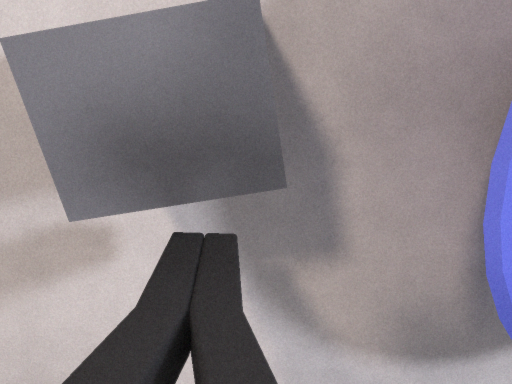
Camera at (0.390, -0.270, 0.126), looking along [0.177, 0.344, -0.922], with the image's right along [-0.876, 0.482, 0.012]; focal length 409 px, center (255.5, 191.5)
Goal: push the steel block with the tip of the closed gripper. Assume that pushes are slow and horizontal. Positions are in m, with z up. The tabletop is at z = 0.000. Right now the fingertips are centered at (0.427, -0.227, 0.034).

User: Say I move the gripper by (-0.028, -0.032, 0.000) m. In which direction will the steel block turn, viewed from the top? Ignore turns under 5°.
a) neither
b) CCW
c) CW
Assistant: b

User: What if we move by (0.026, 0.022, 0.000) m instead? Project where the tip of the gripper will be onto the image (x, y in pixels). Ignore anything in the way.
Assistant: (169, 350)

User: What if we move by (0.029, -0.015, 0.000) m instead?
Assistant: (79, 259)
